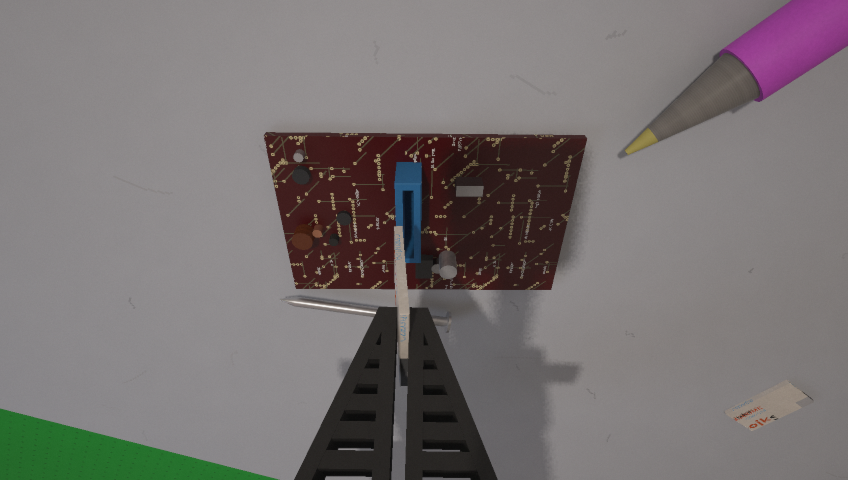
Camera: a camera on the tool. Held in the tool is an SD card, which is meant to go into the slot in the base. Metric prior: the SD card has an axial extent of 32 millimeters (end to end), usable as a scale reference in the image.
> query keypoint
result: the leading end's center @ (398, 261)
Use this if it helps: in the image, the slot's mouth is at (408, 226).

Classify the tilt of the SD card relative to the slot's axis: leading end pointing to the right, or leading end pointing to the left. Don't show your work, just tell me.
Left
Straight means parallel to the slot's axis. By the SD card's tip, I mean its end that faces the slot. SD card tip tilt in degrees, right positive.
-4.7
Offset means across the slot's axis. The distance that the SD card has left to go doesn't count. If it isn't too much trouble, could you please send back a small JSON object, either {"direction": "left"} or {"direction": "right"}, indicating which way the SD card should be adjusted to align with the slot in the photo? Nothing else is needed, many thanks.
{"direction": "right"}
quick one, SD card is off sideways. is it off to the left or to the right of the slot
to the left
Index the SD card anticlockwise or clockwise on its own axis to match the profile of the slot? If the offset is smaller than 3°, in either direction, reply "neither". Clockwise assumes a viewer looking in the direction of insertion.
neither
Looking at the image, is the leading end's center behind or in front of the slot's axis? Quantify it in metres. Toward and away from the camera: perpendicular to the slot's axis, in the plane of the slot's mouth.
0.000 m
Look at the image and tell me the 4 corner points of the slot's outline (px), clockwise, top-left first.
(402, 190), (413, 190), (413, 258), (403, 258)
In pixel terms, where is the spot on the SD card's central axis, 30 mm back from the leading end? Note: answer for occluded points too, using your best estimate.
(403, 345)
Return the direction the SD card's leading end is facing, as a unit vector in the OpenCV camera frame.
[-0.09, -0.59, 0.80]
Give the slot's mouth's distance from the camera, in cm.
13.9 cm
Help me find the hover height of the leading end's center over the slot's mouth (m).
0.017 m
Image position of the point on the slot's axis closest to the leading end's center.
(407, 261)
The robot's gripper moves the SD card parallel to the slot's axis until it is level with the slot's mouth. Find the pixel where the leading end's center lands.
(400, 226)
